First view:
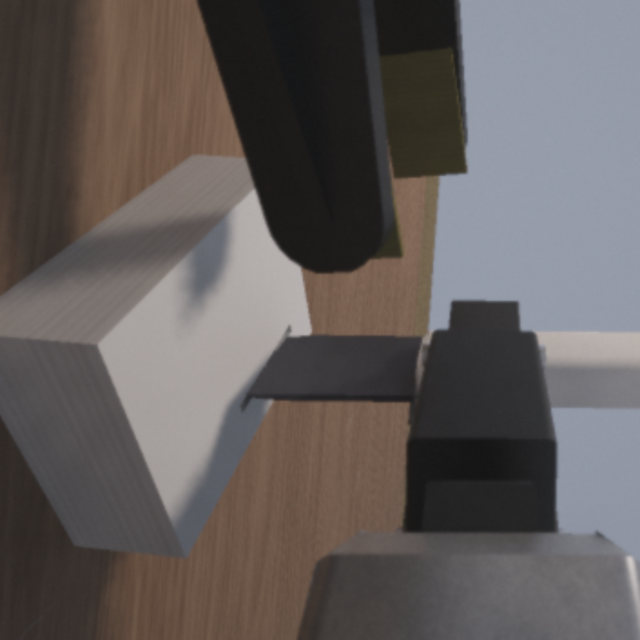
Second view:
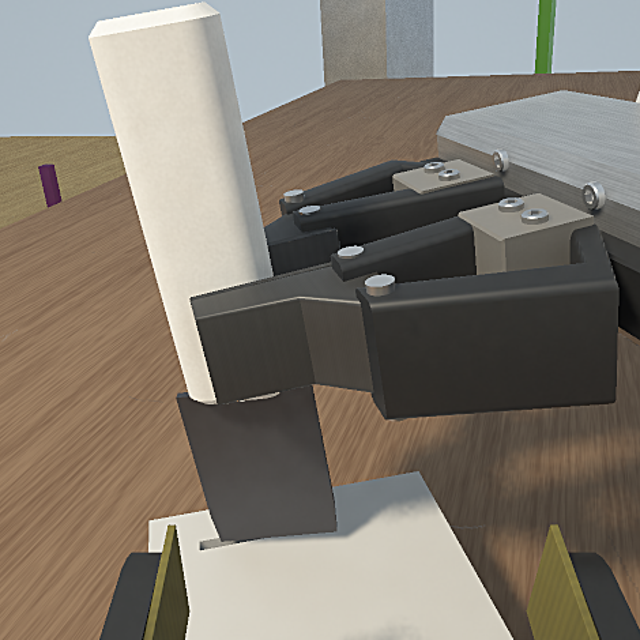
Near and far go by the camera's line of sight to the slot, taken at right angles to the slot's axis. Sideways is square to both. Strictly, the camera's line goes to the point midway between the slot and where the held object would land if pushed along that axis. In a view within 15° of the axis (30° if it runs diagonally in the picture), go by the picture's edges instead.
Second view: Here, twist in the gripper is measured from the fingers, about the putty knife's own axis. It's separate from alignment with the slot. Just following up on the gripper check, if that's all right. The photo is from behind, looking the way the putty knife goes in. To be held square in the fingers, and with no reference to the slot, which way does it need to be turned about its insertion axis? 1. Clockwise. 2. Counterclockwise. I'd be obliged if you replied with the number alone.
2

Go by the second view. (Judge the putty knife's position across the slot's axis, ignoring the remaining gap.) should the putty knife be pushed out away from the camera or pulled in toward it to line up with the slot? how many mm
pushed out away from the camera, 3.9 mm

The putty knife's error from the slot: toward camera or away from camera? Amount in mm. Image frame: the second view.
Toward camera, 3.9 mm.

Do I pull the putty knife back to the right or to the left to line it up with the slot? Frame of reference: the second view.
left

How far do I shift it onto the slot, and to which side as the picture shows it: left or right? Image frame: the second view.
3.7 mm to the left

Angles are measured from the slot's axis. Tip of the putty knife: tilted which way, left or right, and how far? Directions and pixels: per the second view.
5.7° to the right

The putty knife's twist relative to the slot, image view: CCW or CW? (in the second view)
CW

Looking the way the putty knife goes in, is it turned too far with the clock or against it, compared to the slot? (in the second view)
With it
